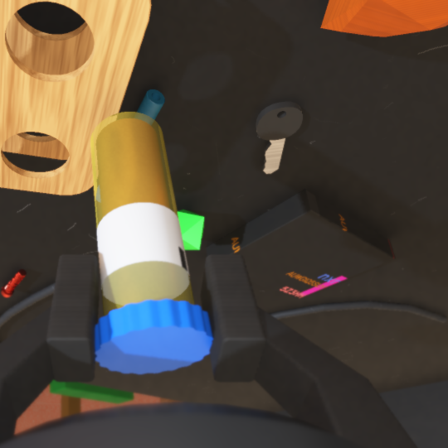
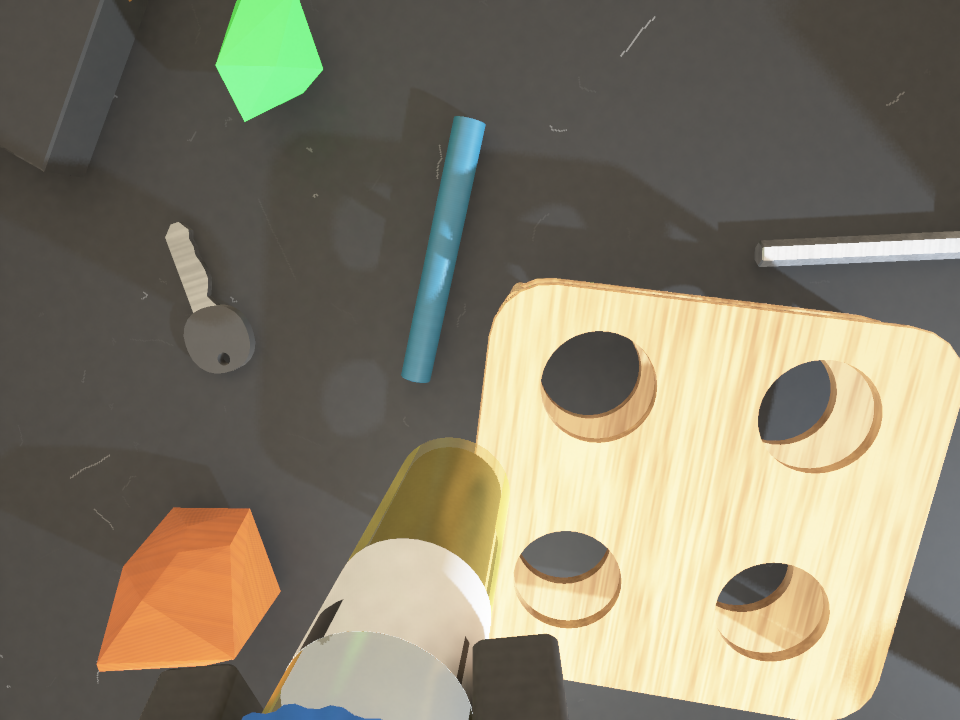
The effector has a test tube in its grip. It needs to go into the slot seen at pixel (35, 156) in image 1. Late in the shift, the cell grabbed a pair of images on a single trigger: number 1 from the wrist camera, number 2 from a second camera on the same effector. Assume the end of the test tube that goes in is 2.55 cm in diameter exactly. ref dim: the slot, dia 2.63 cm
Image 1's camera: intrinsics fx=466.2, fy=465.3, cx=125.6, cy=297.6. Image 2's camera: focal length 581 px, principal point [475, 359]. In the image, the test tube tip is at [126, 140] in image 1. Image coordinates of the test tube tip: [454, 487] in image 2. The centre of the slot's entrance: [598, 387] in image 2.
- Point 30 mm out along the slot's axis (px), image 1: [32, 221]
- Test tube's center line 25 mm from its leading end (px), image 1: [133, 194]
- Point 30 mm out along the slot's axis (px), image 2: [616, 427]
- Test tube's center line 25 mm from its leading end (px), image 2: [431, 553]
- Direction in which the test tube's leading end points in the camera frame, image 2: [0.13, -0.28, 0.95]
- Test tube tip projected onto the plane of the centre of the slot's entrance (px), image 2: [459, 472]
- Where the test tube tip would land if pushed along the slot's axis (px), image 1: [125, 121]
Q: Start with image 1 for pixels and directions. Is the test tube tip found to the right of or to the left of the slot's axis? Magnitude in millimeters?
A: 33.3 mm right
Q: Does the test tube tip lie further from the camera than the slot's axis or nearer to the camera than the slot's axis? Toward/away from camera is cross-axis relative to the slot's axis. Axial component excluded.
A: Nearer
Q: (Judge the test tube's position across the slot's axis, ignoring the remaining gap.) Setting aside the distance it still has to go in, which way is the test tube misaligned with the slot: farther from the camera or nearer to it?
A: Nearer
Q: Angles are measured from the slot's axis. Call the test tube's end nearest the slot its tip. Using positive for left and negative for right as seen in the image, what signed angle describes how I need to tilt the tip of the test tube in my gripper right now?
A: -2°
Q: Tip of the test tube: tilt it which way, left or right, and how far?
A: 2° to the right
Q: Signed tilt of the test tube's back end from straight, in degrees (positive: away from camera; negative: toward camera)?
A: -5°
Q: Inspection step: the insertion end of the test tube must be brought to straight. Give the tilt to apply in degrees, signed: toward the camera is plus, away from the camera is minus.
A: 5°
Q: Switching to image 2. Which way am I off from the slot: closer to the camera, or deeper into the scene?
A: Deeper into the scene.
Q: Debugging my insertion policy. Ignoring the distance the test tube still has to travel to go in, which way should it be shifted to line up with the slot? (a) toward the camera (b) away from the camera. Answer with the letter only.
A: a
